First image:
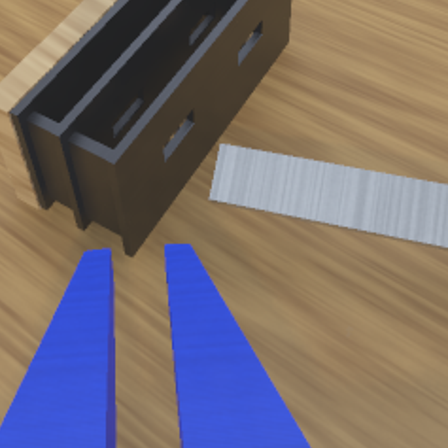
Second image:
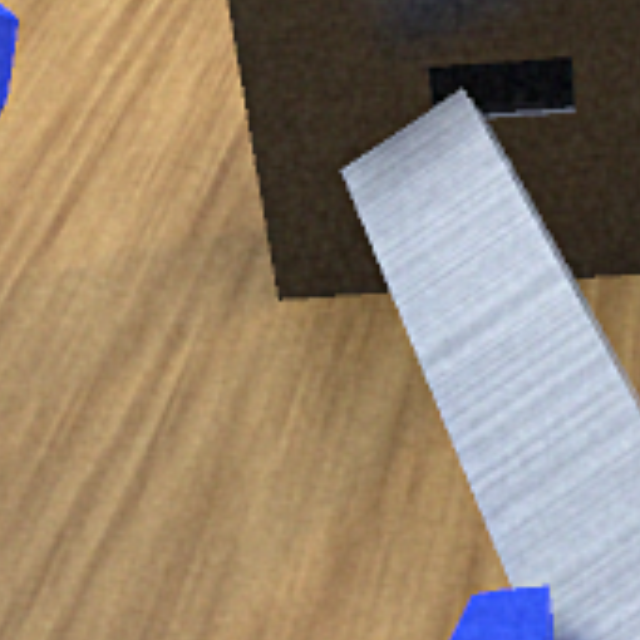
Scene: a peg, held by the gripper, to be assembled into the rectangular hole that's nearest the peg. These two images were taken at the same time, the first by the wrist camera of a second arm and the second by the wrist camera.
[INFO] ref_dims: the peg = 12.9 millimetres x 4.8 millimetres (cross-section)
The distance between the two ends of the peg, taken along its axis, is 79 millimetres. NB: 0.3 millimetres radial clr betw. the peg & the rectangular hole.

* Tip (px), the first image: [216, 172]
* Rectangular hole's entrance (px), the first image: [179, 134]
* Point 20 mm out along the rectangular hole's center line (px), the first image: [253, 168]
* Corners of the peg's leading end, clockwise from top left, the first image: [220, 143], [222, 148], [211, 202], [209, 199]
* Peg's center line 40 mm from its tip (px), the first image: [399, 208]
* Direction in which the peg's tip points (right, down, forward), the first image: [-0.95, -0.15, 0.27]
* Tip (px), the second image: [416, 148]
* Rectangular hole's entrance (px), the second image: [500, 89]
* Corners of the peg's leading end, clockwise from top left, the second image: [341, 170], [462, 88], [490, 127], [370, 207]
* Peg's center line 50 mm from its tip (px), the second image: [574, 476]
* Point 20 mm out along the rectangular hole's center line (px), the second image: [492, 197]
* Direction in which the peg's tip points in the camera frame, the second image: [-0.32, -0.40, 0.86]
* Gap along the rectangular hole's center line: 14.1 mm
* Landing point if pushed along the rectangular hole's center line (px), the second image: [427, 74]
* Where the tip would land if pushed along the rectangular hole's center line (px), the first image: [163, 148]
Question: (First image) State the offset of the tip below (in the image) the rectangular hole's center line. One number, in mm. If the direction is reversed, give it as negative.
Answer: 4.6
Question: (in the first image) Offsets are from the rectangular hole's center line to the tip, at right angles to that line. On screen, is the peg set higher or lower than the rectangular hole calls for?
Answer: lower
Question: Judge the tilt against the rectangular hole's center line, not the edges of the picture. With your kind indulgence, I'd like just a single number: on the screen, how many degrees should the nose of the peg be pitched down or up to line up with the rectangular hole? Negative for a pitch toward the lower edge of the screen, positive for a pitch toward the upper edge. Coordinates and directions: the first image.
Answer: +14°
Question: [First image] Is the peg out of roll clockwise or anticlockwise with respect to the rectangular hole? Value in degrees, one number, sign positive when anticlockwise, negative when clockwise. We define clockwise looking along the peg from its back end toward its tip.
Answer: 25
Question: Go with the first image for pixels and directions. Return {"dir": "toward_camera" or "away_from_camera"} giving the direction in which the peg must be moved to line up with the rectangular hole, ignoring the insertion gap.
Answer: {"dir": "away_from_camera"}
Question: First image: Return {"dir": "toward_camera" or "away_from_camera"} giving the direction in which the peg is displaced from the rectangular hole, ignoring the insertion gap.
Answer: {"dir": "toward_camera"}
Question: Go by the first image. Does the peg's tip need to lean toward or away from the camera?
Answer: It needs to lean away from the camera.
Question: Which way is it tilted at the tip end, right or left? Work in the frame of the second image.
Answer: left
